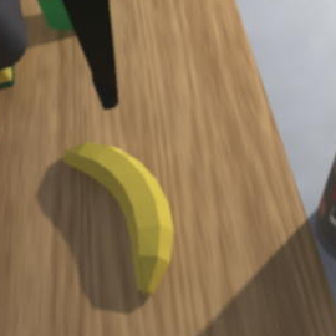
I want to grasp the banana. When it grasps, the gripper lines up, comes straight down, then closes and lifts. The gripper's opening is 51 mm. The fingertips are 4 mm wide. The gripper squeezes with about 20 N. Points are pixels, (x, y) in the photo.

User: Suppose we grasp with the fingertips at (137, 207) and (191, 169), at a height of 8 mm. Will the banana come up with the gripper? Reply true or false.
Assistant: false
